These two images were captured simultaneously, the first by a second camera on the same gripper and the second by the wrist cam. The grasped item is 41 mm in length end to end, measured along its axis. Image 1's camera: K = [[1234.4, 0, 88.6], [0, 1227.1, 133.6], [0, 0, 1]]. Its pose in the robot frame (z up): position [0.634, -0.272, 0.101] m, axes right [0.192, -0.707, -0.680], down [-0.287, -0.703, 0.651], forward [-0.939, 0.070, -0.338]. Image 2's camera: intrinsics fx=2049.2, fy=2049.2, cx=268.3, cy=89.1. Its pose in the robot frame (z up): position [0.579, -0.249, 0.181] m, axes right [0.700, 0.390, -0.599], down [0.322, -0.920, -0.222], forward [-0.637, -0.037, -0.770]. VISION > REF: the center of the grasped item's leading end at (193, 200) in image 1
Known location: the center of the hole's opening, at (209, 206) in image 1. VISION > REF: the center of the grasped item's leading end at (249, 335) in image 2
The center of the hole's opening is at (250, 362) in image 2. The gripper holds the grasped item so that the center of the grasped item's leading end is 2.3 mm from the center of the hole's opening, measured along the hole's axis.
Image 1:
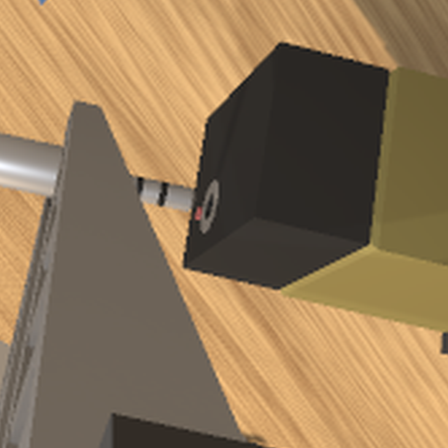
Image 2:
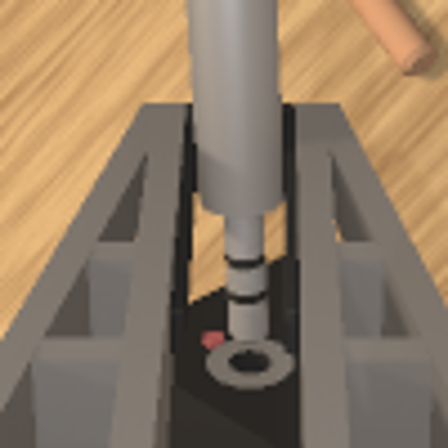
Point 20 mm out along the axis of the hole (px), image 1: (73, 174)
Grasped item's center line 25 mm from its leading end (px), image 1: (21, 164)
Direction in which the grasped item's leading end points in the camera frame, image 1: [0.97, 0.21, 0.08]
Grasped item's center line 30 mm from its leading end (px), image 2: (232, 26)
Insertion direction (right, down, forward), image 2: [0.00, 0.89, 0.45]
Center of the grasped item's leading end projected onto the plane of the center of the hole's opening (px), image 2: (249, 357)
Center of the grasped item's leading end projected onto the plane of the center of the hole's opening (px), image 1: (209, 204)
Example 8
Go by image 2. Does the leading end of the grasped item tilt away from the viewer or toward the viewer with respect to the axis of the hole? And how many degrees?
Toward, 2 degrees
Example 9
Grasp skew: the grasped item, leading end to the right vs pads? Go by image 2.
Yes
